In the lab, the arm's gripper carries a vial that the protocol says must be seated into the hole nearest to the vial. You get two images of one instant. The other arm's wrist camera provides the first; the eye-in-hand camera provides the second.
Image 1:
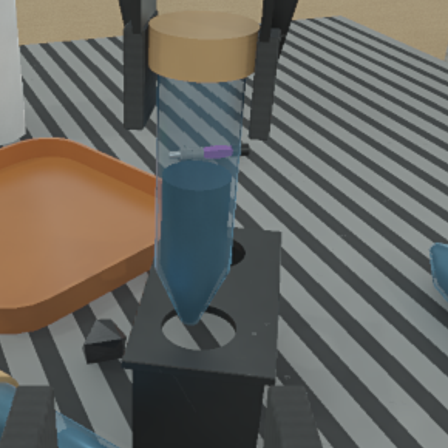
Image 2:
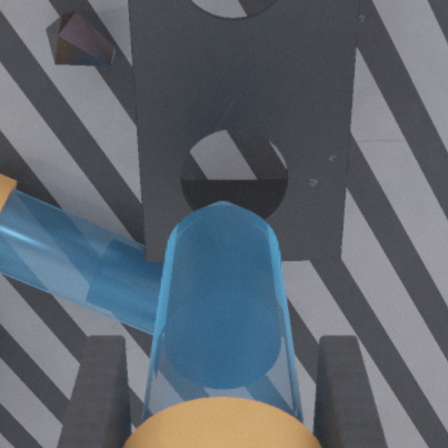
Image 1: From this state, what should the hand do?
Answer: Move the vial 3.6 mm right and 5.8 mm farther from the camera. Then slide it straight in.
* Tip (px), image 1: (189, 320)
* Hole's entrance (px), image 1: (198, 326)
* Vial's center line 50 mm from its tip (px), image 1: (195, 198)
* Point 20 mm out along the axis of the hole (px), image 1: (201, 283)
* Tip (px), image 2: (222, 212)
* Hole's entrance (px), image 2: (234, 180)
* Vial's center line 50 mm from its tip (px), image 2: (222, 318)
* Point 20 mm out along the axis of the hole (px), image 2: (235, 213)
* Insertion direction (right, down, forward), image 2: [0.00, -0.47, 0.88]
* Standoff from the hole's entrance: 7.1 mm
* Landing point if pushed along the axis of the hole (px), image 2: (222, 201)
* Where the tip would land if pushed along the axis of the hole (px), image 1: (188, 335)
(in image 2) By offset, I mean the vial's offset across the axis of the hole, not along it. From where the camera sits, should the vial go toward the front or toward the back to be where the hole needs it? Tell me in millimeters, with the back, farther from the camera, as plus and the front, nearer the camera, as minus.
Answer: -6.0 mm
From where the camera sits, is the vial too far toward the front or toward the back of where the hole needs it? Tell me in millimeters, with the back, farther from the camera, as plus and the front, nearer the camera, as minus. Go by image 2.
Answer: +6.0 mm
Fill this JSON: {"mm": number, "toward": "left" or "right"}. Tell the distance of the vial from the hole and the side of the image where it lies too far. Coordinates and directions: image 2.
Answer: {"mm": 3.2, "toward": "left"}
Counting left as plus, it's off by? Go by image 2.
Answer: 3.2 mm
